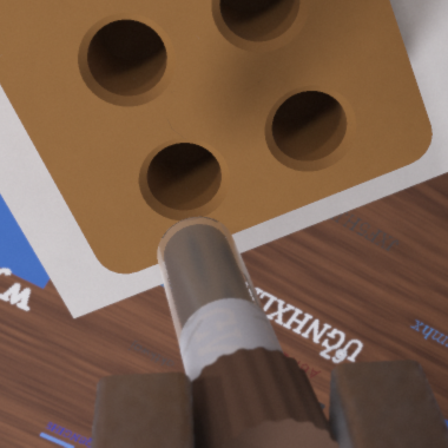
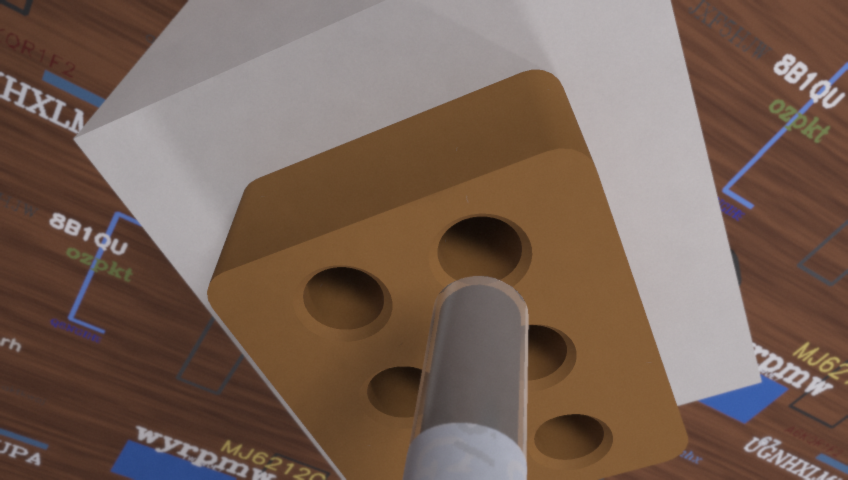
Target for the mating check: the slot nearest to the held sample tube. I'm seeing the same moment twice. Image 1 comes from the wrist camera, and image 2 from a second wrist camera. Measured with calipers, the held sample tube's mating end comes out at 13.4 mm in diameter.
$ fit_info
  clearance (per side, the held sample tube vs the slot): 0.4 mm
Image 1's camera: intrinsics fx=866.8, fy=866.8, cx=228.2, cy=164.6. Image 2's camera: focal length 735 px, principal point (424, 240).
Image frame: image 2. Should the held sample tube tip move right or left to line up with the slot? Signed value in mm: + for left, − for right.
-0.8
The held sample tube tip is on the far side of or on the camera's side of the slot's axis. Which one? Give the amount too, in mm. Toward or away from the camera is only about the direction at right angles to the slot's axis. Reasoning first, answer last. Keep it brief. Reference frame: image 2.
Image 2: tip at (480, 309), slot at (480, 257)
Image 1: tip at (195, 248), slot at (184, 180)
Let g be the gap along the axis, d the offset away from image 2's camera, and s the offset to the right in image 2
s ≈ -0.8 mm
In image 2 it looks 7.4 mm out along the axis: 0.6 g + 0.8 d = 7.4
In image 1 it looks 11.8 mm out along the axis: 0.42 g - 0.9 d + 0.08 s = 11.8
Solving: g = 18.4 mm, d = -4.6 mm
So: Camera's side, 4.6 mm
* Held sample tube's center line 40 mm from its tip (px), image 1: (246, 397)
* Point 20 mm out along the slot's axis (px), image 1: (187, 230)
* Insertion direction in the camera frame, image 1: [-0.07, -0.41, 0.91]
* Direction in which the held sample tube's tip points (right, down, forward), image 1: [-0.20, -0.40, 0.90]
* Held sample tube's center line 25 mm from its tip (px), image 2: (467, 451)
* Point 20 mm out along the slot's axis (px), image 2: (490, 339)
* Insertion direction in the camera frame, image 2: [-0.01, -0.57, 0.82]
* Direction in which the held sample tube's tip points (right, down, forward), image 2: [0.12, -0.57, 0.81]
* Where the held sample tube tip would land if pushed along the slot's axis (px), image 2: (472, 235)
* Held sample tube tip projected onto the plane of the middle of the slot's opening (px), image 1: (192, 201)
